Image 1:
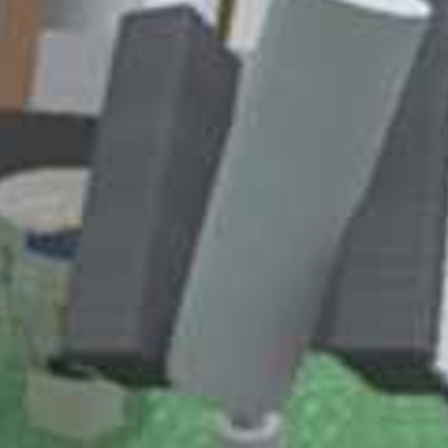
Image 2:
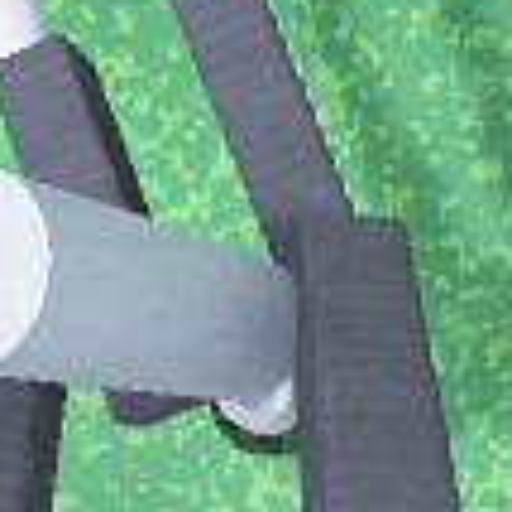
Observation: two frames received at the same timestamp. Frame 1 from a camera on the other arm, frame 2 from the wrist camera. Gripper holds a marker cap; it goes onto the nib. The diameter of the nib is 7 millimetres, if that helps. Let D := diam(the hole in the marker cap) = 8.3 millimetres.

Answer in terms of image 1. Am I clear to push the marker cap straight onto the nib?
No. Tilt the marker cap's back end 14 degrees left and 5 degrees to the far side, pivoting on its leading end. Move the marker cap 1.8 mm right and 3.7 mm to the far side. Then slide it straight on.
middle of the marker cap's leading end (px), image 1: (228, 379)
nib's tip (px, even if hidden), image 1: (248, 374)
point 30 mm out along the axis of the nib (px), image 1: (255, 51)
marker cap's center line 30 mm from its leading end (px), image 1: (330, 63)
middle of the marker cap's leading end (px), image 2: (242, 327)
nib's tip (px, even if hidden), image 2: (241, 383)
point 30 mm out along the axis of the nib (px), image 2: (149, 342)
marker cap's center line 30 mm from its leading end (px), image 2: (27, 281)
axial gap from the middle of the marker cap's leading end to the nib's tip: 1.5 mm
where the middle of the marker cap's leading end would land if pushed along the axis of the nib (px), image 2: (245, 329)
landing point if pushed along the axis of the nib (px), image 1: (228, 394)
